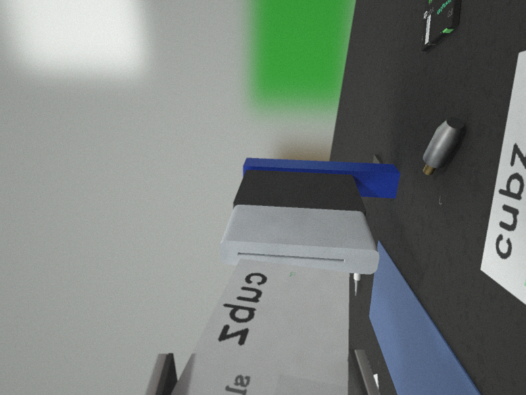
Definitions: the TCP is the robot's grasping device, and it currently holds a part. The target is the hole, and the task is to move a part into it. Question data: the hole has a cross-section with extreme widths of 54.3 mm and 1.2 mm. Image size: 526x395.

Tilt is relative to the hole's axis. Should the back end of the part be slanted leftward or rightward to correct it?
It should be slanted rightward.
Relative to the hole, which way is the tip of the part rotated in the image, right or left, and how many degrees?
Right, 8 degrees
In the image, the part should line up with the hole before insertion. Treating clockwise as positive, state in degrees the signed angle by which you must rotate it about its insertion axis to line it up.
+2°
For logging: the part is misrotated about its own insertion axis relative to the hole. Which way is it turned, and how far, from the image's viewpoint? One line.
counterclockwise 2 degrees
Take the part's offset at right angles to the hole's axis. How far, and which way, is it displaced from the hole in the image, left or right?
1.3 mm right
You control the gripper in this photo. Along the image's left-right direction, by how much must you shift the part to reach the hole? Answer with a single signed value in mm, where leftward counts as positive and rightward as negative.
+1.3 mm
